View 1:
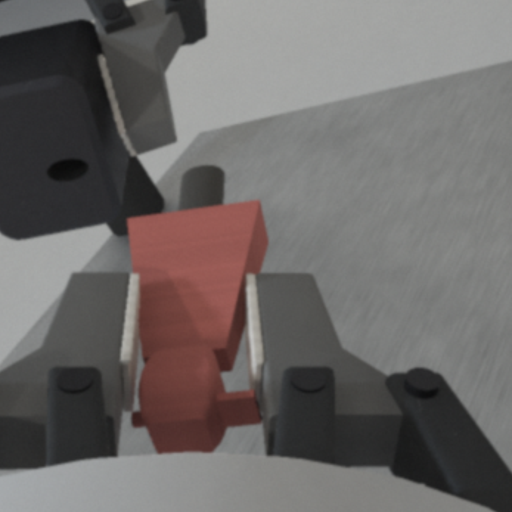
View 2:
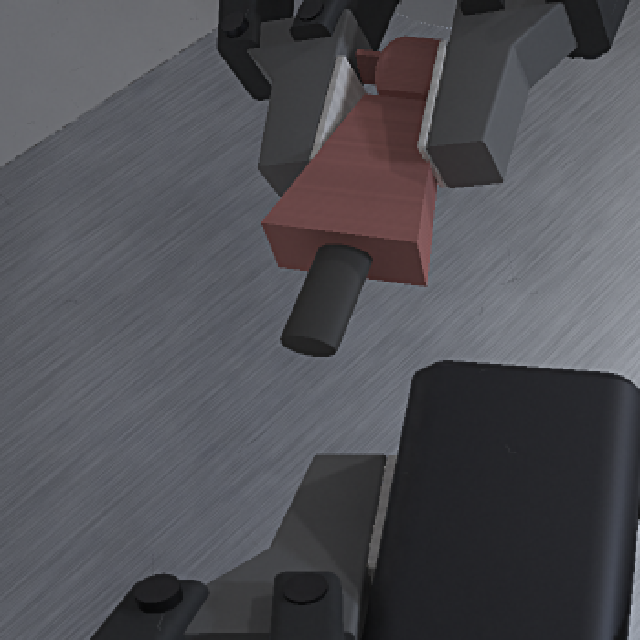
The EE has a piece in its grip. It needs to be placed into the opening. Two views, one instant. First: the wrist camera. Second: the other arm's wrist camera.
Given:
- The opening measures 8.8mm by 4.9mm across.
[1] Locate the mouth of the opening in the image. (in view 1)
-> [68, 170]
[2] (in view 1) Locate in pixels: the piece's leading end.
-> [203, 174]
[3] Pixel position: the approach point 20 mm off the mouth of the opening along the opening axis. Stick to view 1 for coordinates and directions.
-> [54, 218]
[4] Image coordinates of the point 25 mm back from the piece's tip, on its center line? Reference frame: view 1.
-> [196, 257]
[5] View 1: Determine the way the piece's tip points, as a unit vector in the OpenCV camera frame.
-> [0.02, -0.65, 0.76]
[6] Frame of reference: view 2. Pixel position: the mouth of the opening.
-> [494, 430]
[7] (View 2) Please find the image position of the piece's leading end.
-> [308, 346]
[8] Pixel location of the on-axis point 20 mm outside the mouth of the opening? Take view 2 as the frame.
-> [513, 303]
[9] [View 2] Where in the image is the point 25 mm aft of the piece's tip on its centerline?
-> [360, 218]
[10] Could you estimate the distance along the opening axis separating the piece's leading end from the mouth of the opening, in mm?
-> 11.4
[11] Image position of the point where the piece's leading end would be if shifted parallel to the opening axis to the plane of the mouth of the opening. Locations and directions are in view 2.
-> [290, 418]
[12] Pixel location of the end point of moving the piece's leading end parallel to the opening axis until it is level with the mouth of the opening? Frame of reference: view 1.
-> [203, 149]
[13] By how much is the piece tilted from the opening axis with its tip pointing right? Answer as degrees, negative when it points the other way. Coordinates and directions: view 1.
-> 2
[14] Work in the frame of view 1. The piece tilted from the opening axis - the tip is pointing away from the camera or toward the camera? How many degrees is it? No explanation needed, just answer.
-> 8 degrees toward
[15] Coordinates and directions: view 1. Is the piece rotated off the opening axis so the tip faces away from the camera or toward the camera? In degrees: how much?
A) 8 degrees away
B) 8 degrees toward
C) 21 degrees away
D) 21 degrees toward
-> B
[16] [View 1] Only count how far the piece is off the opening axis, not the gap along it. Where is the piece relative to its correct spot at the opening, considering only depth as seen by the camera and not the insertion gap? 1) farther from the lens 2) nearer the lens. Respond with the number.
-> 2
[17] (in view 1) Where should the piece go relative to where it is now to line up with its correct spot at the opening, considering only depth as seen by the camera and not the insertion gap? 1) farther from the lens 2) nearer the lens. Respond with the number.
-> 1
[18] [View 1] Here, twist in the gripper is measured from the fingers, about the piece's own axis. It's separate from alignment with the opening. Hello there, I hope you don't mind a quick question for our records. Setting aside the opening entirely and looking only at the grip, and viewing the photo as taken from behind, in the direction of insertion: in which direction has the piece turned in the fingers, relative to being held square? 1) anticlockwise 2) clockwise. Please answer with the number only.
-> 1
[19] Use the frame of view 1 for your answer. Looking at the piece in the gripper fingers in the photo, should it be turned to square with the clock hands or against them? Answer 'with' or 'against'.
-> with
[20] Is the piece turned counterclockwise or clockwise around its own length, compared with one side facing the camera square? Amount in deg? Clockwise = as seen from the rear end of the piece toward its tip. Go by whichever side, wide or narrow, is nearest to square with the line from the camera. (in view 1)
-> 16 degrees counterclockwise
